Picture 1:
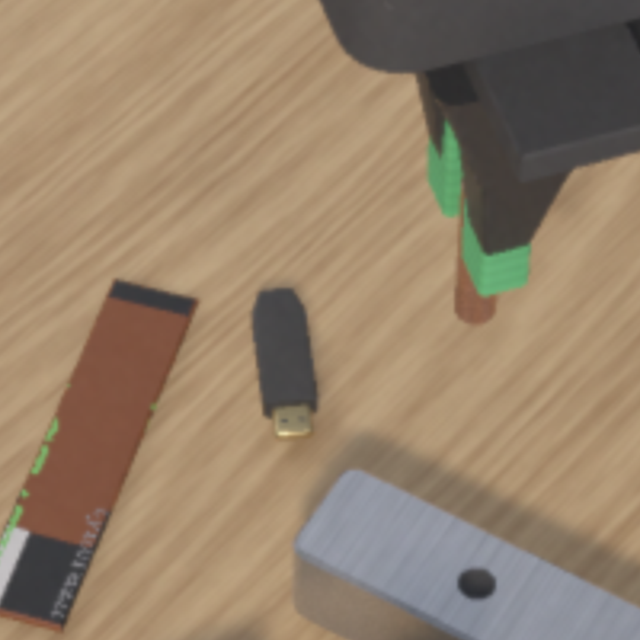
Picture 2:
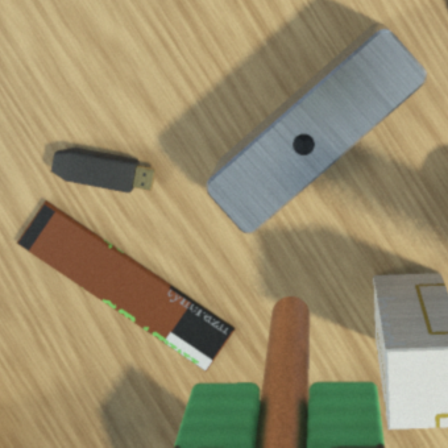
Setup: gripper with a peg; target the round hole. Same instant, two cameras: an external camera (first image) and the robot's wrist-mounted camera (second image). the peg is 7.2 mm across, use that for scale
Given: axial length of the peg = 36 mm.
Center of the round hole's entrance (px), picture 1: (476, 583)
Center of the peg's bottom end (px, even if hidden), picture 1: (475, 311)
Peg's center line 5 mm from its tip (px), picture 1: (476, 294)
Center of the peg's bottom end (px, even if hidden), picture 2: (290, 312)
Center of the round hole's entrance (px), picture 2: (303, 144)
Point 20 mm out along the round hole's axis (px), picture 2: (301, 165)
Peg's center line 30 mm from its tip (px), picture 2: (281, 444)
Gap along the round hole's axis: 88.1 mm
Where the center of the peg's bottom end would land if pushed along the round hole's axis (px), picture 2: (305, 156)
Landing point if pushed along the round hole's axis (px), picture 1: (457, 591)

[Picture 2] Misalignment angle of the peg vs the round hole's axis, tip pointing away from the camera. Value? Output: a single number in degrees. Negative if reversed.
0

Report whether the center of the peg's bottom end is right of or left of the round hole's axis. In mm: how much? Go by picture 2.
Right, 0.9 mm

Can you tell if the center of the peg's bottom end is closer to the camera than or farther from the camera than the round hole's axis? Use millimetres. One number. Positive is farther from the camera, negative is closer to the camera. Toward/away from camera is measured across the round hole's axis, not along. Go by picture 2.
+4.0

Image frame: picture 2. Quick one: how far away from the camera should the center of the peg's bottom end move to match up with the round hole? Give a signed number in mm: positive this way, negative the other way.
-4.0

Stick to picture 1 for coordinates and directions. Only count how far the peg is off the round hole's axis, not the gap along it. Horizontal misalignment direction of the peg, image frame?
left
